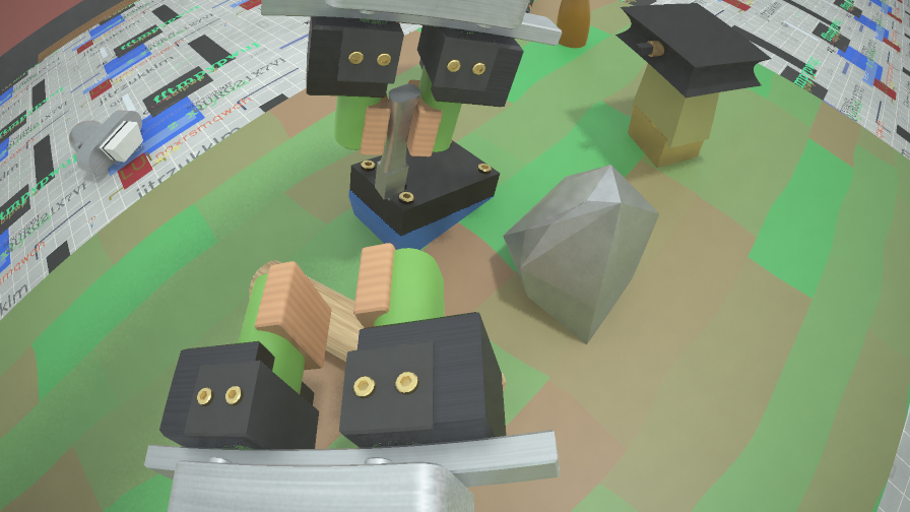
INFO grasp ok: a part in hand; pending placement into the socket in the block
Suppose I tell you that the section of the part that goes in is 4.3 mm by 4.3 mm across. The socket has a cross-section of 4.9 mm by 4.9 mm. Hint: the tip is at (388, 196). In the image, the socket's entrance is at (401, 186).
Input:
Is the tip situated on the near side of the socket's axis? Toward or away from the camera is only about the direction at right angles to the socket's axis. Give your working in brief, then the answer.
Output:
Tip at (388, 196), socket at (401, 186)
Gap along the axis ≈ 0.9 mm
Pushed straight in, it lands at (388, 198)
Its miss has a component of 13.4 px to the near side
Scale that way ≈ 1.39 px/mm
Offset = 13.4 / 1.39 = 9.6 mm
Answer: yes
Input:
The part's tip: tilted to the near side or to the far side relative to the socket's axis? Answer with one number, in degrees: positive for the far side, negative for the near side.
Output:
20
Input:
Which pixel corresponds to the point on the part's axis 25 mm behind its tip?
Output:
(393, 159)
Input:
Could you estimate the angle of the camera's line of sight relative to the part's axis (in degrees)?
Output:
34°
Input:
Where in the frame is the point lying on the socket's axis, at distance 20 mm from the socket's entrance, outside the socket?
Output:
(406, 146)
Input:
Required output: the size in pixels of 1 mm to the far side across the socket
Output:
1.3
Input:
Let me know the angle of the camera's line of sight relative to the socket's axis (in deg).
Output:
55°
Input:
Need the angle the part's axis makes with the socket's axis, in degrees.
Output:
20°
